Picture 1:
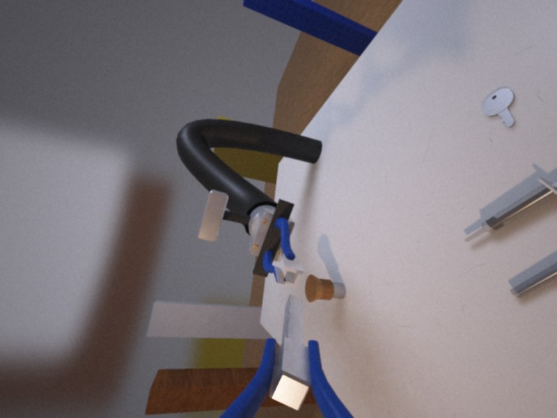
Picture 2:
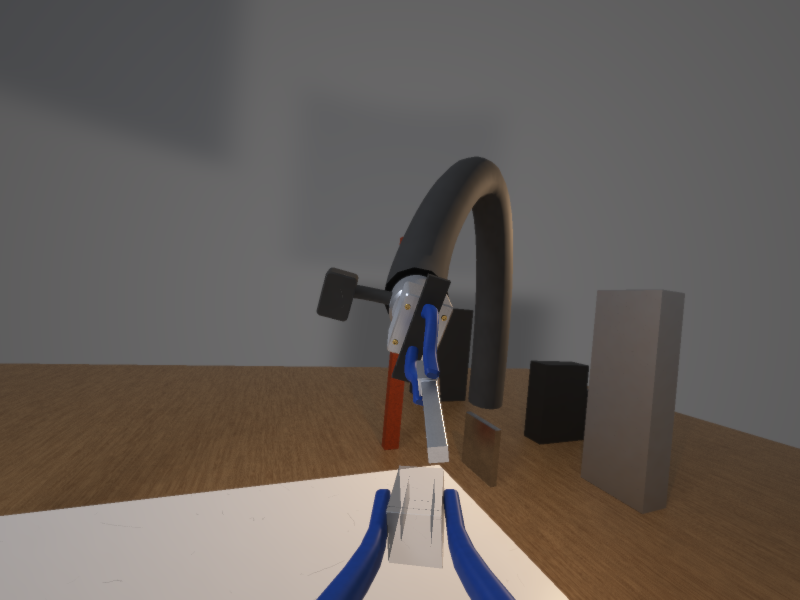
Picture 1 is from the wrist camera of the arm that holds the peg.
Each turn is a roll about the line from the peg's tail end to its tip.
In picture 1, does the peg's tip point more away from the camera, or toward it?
Away

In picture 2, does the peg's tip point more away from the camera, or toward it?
Toward

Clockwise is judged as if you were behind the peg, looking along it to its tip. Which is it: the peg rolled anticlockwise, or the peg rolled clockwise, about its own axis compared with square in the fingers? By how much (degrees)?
Clockwise, 24°

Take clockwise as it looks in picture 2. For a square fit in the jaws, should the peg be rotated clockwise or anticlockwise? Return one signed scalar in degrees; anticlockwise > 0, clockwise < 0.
-24
